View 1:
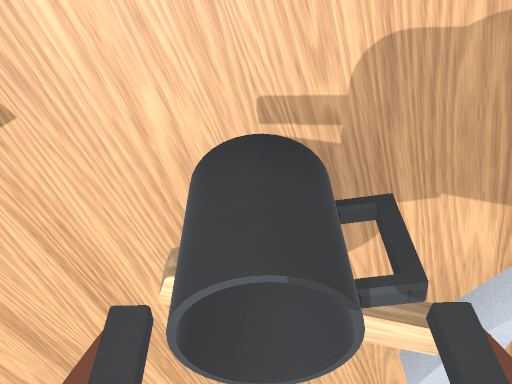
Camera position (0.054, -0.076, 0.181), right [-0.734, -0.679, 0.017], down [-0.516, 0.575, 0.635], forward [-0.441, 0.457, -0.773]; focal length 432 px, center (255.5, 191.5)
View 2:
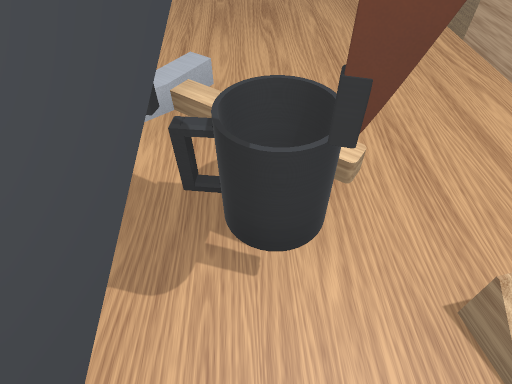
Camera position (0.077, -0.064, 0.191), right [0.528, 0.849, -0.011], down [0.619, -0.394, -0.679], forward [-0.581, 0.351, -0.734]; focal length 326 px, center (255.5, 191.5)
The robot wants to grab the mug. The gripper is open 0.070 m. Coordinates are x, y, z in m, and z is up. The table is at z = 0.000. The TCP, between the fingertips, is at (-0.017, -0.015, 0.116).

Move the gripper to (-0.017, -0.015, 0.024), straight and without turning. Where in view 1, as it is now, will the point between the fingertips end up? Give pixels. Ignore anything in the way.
(273, 124)

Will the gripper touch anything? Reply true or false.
true

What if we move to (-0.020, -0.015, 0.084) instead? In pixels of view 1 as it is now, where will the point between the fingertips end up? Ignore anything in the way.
(290, 228)

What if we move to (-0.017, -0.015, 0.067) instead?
(279, 189)

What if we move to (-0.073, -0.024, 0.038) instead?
(380, 202)

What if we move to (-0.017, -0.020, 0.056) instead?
(287, 162)
